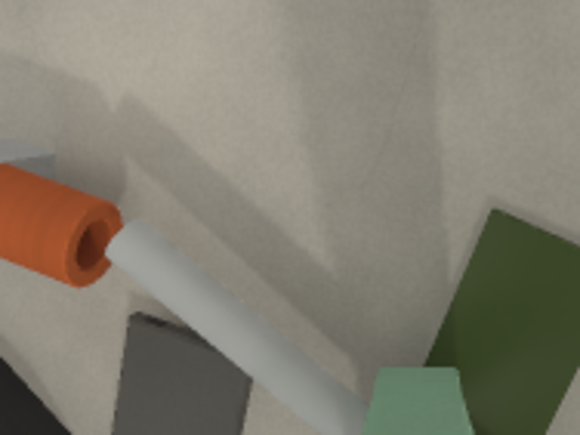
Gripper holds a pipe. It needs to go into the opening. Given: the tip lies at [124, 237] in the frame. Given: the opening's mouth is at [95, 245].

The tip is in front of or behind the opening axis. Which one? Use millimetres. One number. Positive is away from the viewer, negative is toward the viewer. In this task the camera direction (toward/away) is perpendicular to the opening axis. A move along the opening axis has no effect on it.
-2.5

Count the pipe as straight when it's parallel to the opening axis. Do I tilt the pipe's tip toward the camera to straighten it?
No.

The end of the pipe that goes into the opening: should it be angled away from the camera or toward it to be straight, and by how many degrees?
Away from the camera, 11.9°

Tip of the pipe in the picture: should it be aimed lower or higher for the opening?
lower

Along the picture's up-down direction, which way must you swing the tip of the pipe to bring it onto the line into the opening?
Downward
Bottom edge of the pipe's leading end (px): [107, 257]
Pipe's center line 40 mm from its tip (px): [327, 405]
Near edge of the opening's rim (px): [81, 240]
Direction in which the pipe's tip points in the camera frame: [-0.77, -0.64, 0.01]
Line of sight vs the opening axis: 58.4 deg
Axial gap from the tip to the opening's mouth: 5.5 mm
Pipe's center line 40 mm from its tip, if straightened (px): [364, 328]
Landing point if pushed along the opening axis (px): [93, 226]
